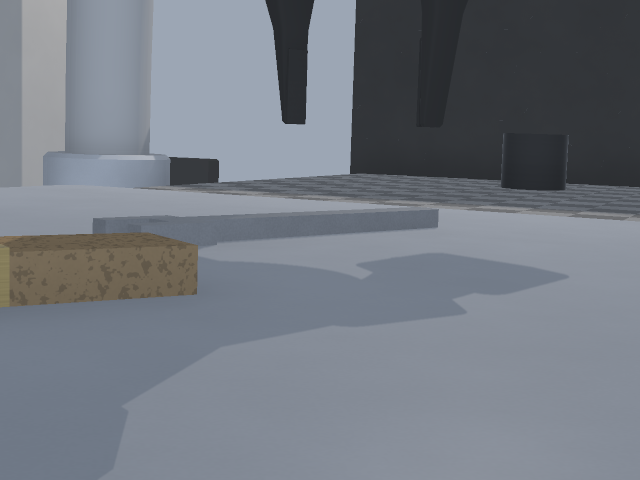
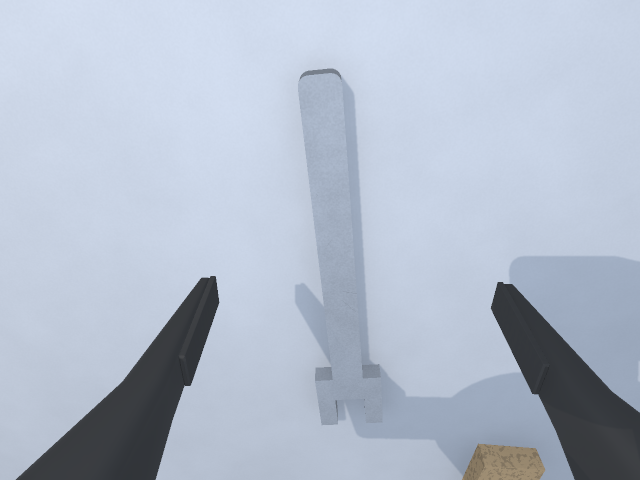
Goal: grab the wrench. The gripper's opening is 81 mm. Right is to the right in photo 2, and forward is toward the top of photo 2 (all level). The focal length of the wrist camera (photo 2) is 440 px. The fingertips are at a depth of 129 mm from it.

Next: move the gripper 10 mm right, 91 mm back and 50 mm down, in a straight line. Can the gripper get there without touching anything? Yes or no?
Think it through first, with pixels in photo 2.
Path of the gripper's tip: (355, 291) to (363, 378)
Height above the table: 43 mm to -6 mm
After 91 mm, a finger hits the table at (273, 361).
Answer: No

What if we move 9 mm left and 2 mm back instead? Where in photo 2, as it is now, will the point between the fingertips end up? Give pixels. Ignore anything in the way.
(325, 296)

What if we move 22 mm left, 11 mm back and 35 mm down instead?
(290, 257)

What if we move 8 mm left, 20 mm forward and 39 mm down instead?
(330, 177)

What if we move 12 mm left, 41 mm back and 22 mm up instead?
(312, 444)

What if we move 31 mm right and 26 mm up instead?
(489, 357)
